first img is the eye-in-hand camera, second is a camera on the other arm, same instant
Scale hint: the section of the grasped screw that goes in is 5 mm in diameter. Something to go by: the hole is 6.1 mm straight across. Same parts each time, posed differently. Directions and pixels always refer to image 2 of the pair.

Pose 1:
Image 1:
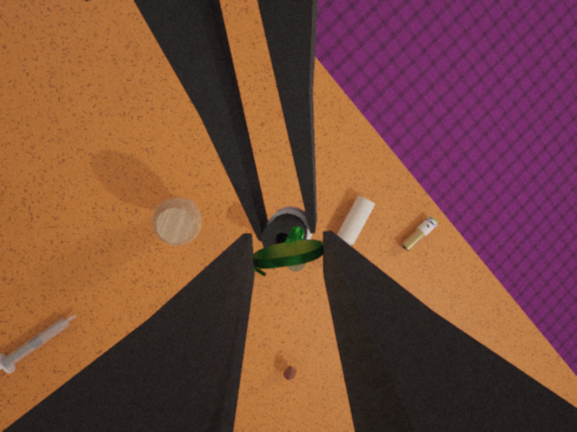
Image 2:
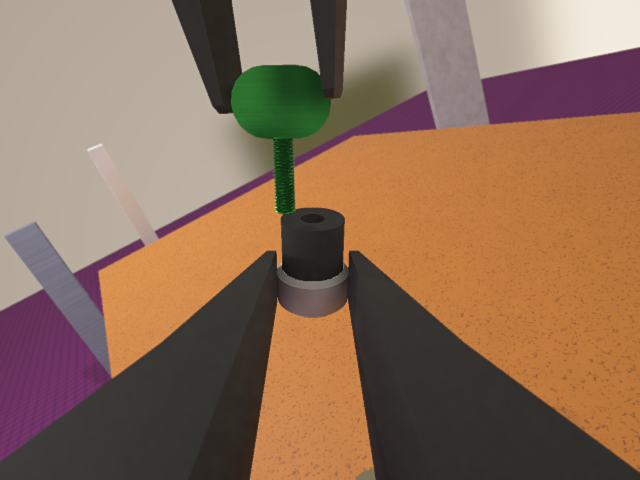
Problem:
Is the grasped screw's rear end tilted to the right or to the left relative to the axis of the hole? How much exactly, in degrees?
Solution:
0.4° left

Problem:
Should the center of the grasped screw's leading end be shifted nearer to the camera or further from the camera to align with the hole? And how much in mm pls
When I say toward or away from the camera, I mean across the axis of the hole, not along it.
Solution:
2.4 mm further

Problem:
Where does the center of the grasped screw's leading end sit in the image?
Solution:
(285, 211)

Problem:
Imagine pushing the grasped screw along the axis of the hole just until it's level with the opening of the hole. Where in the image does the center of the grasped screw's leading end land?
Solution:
(285, 222)

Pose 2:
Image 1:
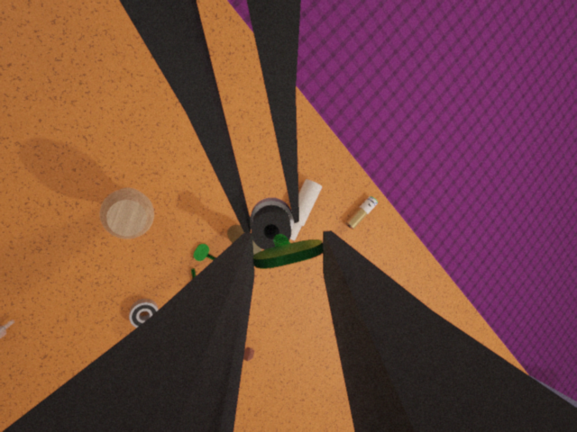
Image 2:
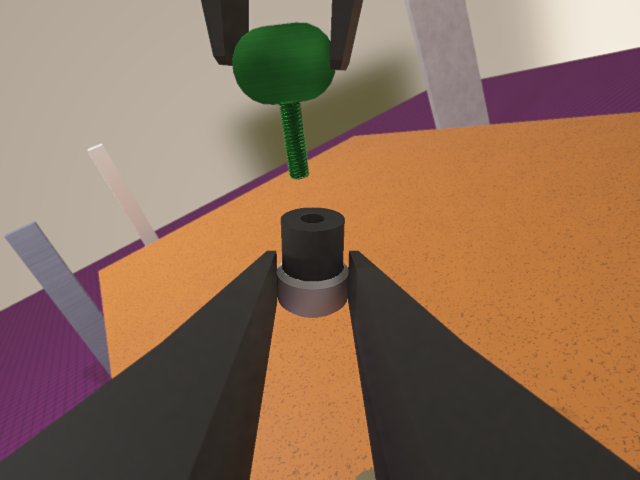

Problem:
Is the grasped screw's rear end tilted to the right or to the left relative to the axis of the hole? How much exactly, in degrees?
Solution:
6.2° left

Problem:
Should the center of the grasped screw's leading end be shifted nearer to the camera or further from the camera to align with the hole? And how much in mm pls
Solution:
1.0 mm nearer

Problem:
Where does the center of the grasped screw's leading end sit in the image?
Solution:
(299, 175)

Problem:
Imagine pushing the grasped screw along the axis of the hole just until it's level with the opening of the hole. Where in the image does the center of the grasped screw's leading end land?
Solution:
(299, 216)

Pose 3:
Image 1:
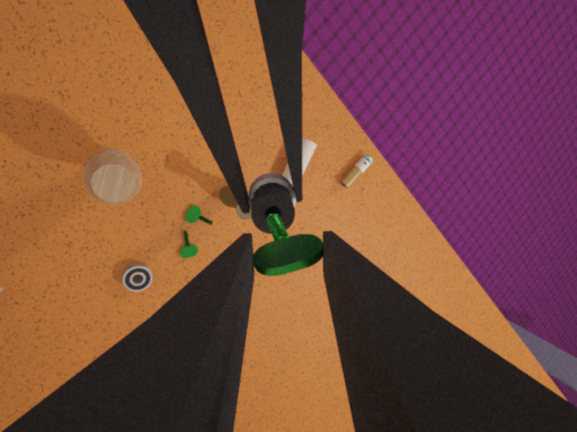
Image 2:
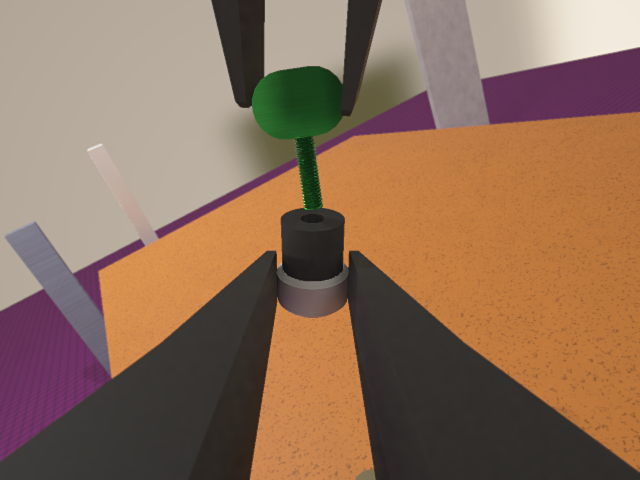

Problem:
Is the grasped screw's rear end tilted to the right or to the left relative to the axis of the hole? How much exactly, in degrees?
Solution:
7.8° left

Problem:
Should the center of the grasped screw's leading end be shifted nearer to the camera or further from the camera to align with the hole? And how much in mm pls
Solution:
1.2 mm nearer

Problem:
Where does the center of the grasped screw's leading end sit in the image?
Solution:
(313, 207)

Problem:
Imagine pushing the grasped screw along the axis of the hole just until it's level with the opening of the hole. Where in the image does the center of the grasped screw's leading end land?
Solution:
(313, 216)
